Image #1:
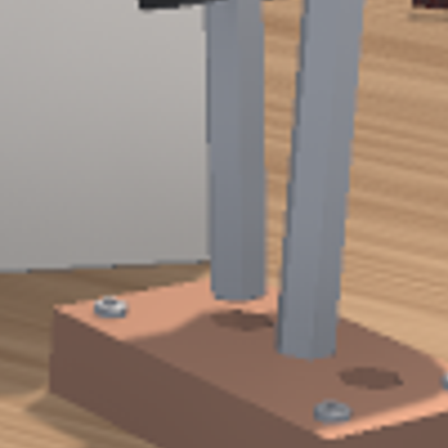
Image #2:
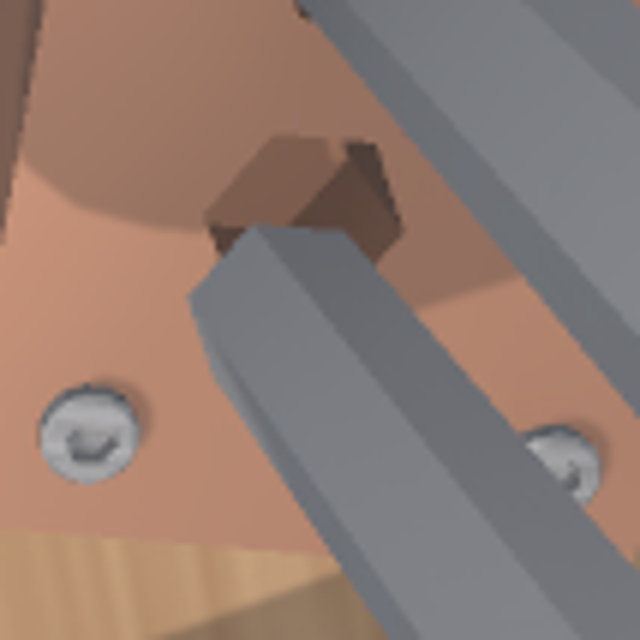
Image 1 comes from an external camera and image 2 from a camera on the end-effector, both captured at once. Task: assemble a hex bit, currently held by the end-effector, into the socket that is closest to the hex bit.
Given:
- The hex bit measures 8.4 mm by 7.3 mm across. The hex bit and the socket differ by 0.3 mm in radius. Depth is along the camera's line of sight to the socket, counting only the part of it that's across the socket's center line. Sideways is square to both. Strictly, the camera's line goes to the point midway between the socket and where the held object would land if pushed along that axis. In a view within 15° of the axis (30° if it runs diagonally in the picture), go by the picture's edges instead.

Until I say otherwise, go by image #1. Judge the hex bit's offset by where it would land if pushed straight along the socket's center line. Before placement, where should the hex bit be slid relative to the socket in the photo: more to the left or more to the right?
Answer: It should be slid more to the right.

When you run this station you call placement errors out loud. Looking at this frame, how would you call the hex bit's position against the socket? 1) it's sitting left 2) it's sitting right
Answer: 1

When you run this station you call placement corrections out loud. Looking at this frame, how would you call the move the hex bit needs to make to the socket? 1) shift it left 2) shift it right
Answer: 2

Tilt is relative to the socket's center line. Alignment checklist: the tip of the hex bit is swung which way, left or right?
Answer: right

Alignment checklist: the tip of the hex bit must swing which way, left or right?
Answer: left

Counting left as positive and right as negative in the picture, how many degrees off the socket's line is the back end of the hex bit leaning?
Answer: 5.1°

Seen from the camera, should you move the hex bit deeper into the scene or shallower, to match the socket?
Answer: Shallower

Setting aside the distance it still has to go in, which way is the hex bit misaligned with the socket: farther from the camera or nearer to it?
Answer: Farther

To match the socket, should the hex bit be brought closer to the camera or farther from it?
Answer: Closer

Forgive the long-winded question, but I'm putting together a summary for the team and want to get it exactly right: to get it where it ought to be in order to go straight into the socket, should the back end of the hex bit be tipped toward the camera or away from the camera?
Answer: Away
